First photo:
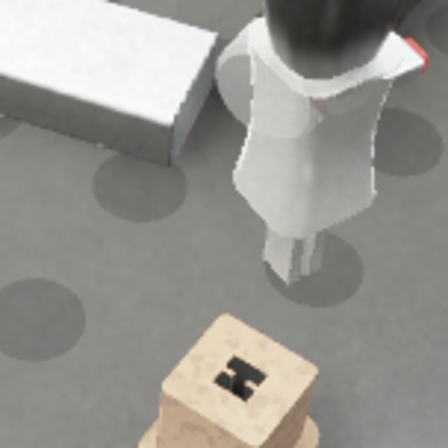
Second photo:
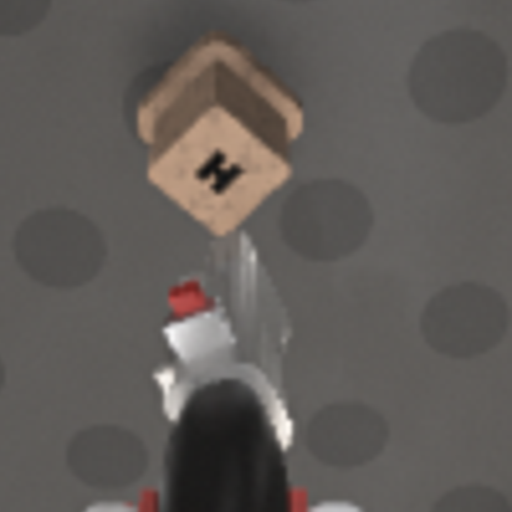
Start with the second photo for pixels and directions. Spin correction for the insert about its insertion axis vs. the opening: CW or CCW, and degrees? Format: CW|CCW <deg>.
CCW 23

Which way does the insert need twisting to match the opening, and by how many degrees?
Counterclockwise, 23°

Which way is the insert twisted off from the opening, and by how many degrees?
Clockwise, 23°

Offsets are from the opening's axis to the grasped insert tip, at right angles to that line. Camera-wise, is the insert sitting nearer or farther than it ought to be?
nearer

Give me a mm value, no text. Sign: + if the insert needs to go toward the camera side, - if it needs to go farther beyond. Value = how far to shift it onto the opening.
-3

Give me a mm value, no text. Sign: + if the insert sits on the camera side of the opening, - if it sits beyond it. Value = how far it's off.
3

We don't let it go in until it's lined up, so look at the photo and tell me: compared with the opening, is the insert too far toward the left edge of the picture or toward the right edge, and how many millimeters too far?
Toward the right edge, 2 mm

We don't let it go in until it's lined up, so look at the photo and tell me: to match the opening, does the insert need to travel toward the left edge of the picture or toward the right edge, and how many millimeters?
Toward the left edge, 2 mm
